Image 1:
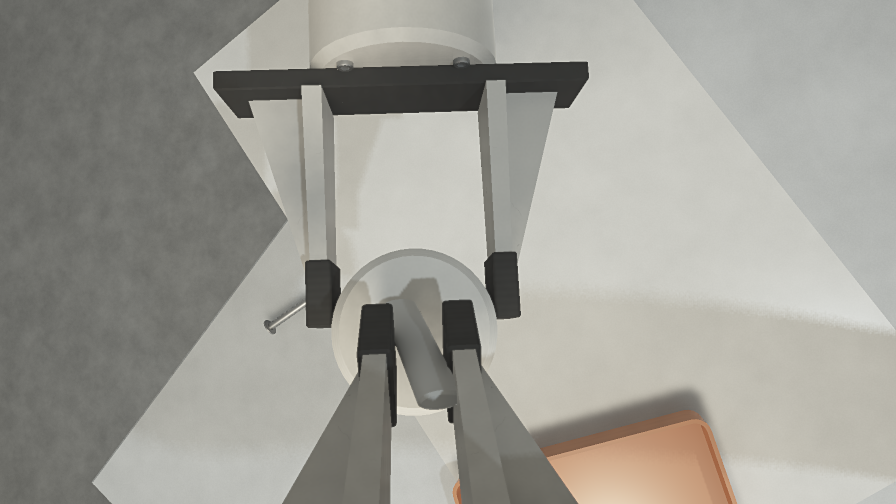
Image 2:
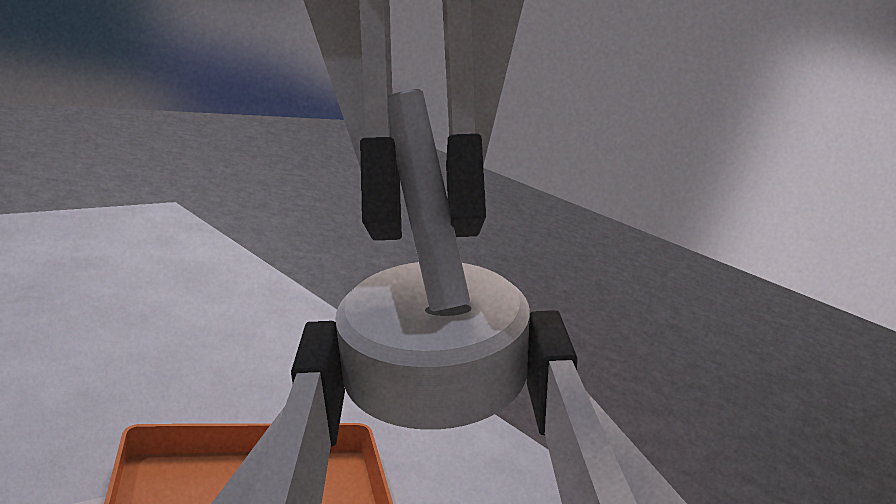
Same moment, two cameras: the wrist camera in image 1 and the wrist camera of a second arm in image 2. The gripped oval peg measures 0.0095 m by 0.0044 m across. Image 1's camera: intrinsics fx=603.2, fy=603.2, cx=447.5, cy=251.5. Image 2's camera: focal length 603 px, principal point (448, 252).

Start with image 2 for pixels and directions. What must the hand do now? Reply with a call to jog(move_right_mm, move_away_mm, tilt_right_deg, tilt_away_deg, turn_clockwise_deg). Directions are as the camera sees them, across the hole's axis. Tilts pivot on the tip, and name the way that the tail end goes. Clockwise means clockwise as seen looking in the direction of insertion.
jog(-0.5, 2.4, 11, -25, 0)
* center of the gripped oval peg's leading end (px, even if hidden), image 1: (398, 305)
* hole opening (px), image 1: (401, 314)
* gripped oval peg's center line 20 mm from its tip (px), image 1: (412, 336)
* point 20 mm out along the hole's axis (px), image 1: (398, 312)
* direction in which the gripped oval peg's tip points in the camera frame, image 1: [-0.24, -0.30, 0.92]
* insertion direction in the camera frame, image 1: [-0.05, 0.13, 0.99]
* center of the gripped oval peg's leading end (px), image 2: (450, 307)
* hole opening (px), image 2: (448, 309)
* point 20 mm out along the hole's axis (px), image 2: (445, 230)
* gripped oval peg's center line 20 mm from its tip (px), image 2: (431, 221)
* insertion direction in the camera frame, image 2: [0.03, 0.90, 0.44]
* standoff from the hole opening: 2.0 mm
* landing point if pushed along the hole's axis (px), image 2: (450, 314)
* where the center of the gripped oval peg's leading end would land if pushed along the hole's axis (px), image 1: (399, 306)
